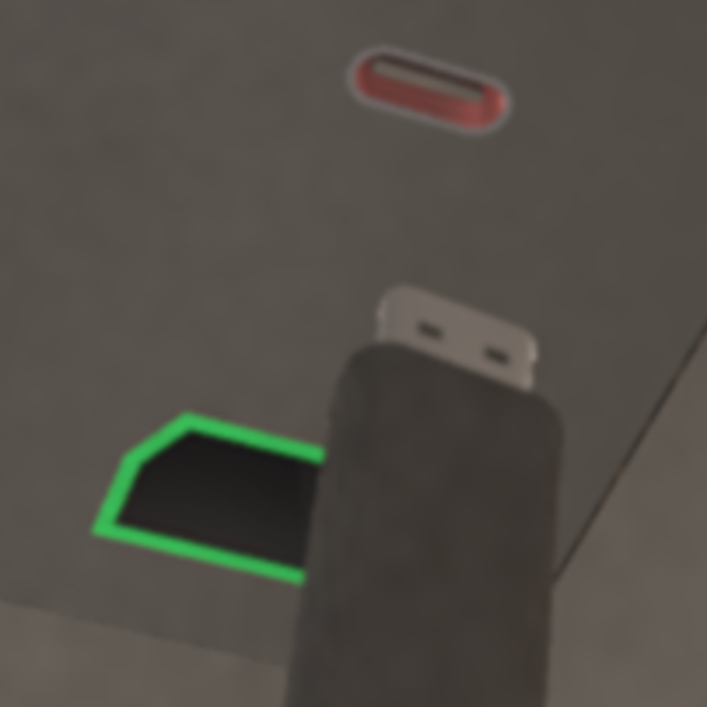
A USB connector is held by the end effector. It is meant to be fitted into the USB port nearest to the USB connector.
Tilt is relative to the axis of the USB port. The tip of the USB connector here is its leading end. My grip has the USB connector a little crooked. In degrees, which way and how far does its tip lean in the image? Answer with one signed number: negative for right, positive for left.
-8°
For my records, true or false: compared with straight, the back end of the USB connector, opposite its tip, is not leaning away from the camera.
True
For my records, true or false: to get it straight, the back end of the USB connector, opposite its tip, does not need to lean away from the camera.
False
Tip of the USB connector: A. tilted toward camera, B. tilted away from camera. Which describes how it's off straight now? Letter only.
B
